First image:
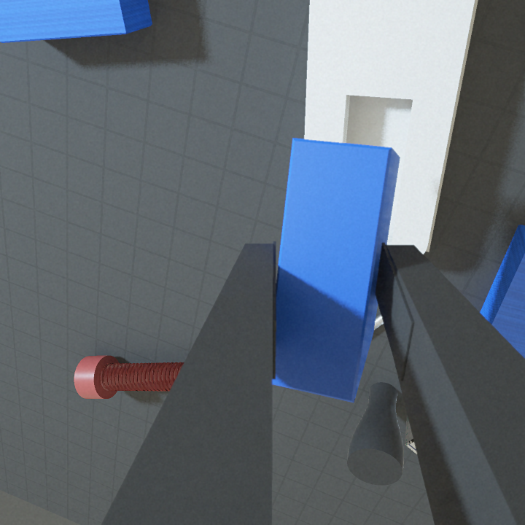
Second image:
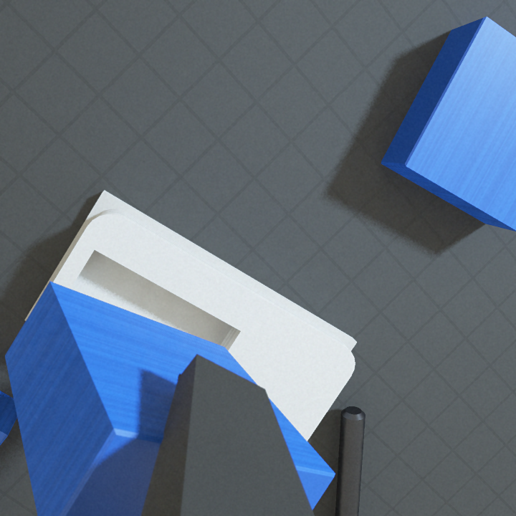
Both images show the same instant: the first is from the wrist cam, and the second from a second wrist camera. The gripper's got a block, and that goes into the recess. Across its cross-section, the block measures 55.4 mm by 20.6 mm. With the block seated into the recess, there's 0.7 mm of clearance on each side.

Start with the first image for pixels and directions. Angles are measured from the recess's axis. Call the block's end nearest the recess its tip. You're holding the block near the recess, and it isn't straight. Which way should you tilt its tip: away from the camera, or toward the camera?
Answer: toward
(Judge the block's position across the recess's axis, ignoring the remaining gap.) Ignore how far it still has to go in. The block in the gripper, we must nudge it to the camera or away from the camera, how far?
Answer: To the camera, 7.8 mm.
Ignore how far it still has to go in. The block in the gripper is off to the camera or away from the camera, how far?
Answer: Away from the camera, 7.8 mm.
